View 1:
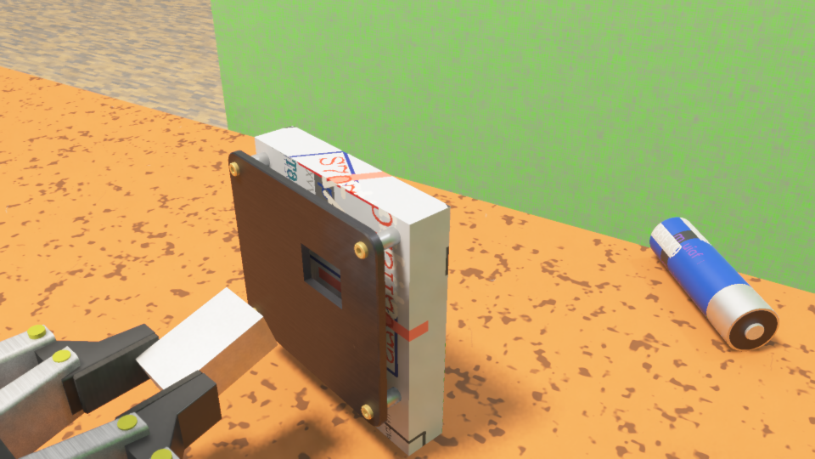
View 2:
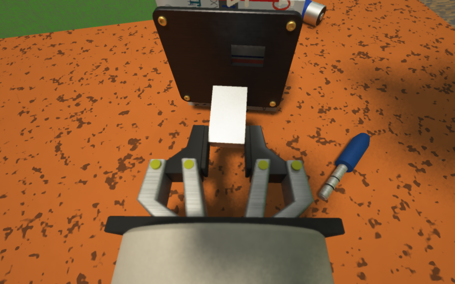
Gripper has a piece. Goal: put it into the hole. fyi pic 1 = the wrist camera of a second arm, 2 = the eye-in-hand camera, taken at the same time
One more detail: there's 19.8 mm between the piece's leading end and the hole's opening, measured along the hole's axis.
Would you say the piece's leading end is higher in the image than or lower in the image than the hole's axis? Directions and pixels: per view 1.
lower
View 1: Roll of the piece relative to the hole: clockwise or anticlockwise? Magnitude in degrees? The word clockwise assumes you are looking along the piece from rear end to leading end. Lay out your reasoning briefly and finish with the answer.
Across its leading end, its midline runs from (234, 301) to (270, 331)
Matched to the hole, that would run from (234, 302) to (270, 330)
So it's rolled about 2° clockwise
Answer: 2° clockwise
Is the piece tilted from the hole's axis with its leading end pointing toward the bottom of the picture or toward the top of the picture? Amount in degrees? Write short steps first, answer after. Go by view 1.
Leading end at (252, 315)
30 mm back along its center line: (167, 385)
If it were straight, that would be at (155, 361)
The difference has a component of 27.7 px toward the bottom of the picture
At about 3.67 px/mm, that's 27.7 / 3.67 = 7.5 mm
Its rear end leans asin(7.5 / 30) = 14° that way, so its leading end points toward the top of the picture
Answer: 14° up
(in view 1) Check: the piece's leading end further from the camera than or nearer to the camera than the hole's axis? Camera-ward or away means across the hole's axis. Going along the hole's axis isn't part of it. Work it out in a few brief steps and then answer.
View 1: leading end at (252, 315), hole at (321, 275)
View 2: leading end at (230, 91), hole at (247, 56)
Let g be the gap along the axis, d the offset away from view 1's camera, and s the offset downward in view 1
s ≈ 2.2 mm
In view 1 it looks 23.1 mm out along the axis: 0.89 g + 0.46 d = 23.1
In view 2 it looks -7.5 mm across the axis (right is positive): -0.74 d + 0.67 s = -7.5
Solving: g = 19.7 mm, d = 12.1 mm
Answer: further
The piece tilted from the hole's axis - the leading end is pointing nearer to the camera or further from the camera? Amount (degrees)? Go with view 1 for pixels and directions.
10° nearer
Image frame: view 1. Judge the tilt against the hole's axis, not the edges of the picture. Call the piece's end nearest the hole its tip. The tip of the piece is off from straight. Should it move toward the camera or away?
away
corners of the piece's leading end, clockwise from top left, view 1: (226, 287), (263, 316), (278, 344), (242, 315)
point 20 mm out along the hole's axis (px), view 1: (262, 302)
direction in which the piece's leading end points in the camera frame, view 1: [0.69, -0.59, 0.42]
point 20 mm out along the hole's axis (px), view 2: (244, 80)
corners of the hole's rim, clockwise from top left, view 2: (230, 44), (265, 46), (262, 67), (231, 65)
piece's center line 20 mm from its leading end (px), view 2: (228, 124)
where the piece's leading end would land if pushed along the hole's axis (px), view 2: (234, 68)
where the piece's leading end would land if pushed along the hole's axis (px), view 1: (307, 289)
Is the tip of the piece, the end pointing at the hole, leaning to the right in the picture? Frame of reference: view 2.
No
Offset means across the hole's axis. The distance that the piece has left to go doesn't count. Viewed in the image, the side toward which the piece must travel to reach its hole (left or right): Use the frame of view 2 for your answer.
Right
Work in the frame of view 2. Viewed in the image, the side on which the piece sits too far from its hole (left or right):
Left
